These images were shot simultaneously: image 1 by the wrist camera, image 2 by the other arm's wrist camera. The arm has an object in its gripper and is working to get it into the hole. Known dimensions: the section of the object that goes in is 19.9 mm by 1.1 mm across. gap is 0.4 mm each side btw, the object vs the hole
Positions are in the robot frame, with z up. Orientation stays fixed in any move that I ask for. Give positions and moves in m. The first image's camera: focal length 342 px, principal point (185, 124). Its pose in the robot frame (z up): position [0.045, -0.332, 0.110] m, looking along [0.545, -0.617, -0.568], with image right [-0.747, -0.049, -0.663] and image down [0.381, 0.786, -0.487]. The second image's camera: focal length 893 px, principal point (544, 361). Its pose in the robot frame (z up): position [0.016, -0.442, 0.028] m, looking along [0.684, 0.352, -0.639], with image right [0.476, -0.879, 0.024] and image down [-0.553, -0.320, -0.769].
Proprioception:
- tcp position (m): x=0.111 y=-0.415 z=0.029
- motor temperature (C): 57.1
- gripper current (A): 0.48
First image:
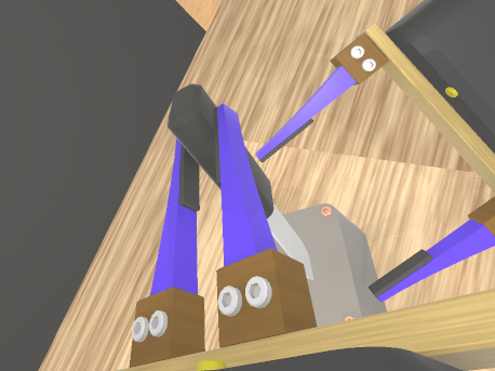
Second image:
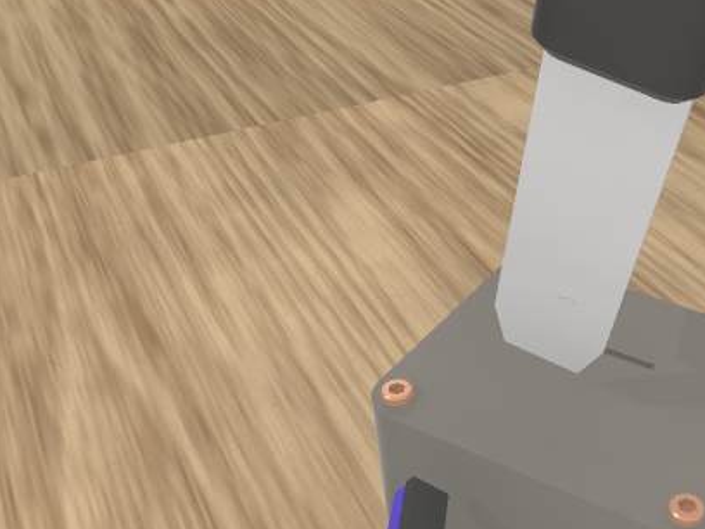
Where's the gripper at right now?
x=0.111 y=-0.415 z=0.029
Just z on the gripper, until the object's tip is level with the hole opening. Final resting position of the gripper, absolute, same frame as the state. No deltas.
x=0.111 y=-0.415 z=0.017
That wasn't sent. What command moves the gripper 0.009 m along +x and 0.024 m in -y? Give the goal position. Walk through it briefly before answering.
Now at x=0.111 y=-0.415 z=0.029
Move by x=0.009 y=-0.024 z=0.000
x: 0.111 + 0.009 = 0.120
y: -0.415 - 0.024 = -0.439
z: 0.029 + 0.000 = 0.029
Answer: x=0.120 y=-0.439 z=0.029
